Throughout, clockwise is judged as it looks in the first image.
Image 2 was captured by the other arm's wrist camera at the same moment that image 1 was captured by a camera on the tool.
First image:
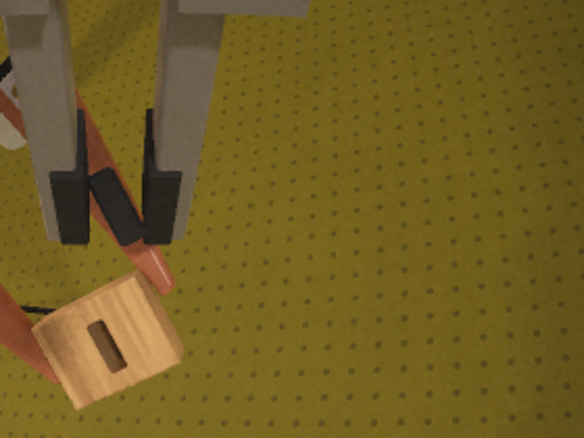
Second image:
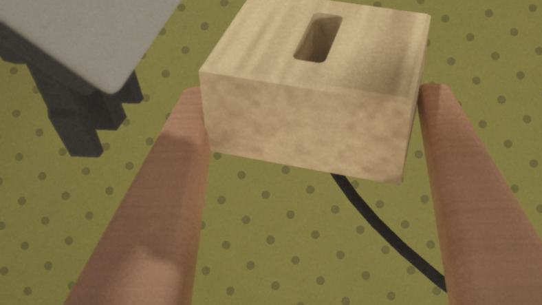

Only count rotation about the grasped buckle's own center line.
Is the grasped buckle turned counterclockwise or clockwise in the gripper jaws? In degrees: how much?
28° counterclockwise
